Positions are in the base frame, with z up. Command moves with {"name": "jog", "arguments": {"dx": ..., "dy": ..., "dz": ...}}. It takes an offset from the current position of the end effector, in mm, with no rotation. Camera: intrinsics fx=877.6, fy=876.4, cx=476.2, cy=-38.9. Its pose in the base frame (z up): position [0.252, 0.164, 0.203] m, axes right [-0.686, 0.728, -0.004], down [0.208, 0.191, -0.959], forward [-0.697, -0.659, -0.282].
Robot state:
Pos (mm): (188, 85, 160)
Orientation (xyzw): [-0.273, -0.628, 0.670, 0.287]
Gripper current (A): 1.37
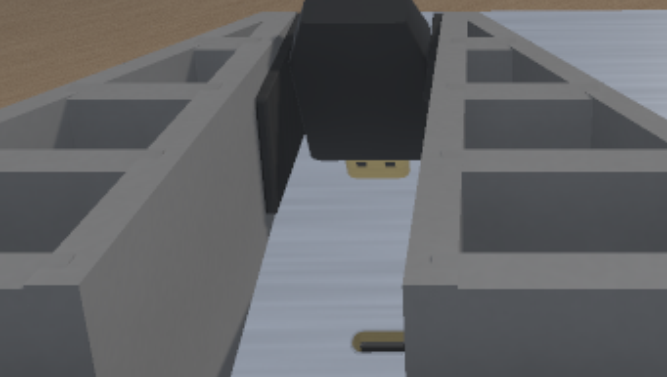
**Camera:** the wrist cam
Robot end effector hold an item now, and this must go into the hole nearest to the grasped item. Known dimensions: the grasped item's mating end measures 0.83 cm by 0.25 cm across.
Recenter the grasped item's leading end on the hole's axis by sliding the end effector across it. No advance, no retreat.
{"name": "jog", "arguments": {"dx": 6, "dy": 3, "dz": -3}}

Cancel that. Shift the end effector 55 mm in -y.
{"name": "jog", "arguments": {"dx": 0, "dy": -55, "dz": 0}}
